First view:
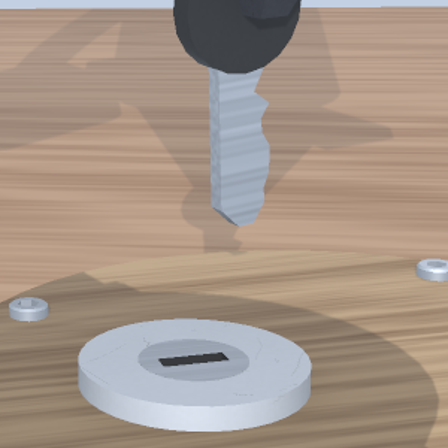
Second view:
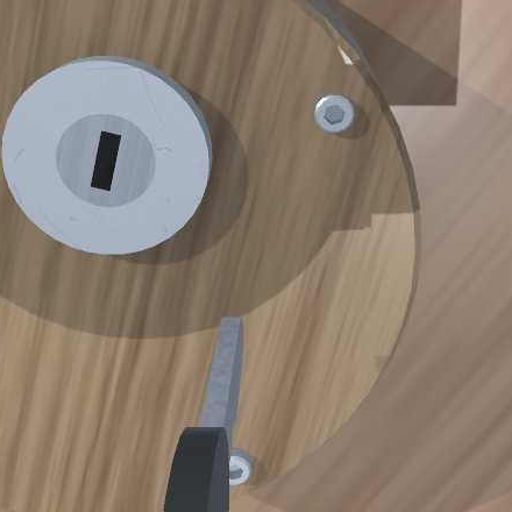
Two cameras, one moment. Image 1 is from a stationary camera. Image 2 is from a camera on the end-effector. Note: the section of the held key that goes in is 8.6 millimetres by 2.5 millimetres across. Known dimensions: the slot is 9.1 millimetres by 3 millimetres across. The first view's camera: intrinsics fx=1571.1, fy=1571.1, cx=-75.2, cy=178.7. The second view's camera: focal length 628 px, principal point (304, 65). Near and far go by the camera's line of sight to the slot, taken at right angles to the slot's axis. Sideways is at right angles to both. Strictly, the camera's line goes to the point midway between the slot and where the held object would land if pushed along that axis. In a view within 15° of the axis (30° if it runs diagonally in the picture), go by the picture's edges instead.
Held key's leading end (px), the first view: (241, 222)
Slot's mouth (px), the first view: (193, 359)
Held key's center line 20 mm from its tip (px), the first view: (239, 90)
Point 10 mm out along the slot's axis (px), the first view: (194, 288)
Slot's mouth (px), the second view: (105, 161)
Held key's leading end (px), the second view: (234, 332)
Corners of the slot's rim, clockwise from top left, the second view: (101, 130), (121, 135), (110, 191), (90, 186)
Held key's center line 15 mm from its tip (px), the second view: (221, 410)
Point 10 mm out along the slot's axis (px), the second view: (83, 189)
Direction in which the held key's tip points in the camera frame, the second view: [-0.01, -0.18, 0.98]
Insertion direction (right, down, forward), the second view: [-0.01, -0.22, 0.97]
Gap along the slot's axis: 10.4 mm
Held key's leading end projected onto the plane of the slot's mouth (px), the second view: (240, 290)
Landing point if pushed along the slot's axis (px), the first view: (239, 289)
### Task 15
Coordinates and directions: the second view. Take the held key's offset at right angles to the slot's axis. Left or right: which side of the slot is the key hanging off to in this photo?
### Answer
right
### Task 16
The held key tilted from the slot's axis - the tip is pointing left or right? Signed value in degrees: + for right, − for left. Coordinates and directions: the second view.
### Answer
1
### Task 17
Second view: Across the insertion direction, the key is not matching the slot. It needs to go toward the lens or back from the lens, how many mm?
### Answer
Toward the lens, 12.4 mm.
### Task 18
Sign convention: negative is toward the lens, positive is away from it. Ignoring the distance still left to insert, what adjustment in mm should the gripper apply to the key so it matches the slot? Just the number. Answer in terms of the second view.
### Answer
-12.4
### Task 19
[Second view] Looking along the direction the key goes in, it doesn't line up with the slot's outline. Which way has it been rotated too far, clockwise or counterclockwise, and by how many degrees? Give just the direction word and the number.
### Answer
counterclockwise 15
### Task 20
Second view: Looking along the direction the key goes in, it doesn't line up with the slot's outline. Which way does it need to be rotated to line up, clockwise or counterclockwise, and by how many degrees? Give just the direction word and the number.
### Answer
clockwise 15
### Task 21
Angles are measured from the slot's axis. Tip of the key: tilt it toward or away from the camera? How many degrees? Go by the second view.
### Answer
Toward, 2°
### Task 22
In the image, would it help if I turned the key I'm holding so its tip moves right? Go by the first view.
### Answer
No
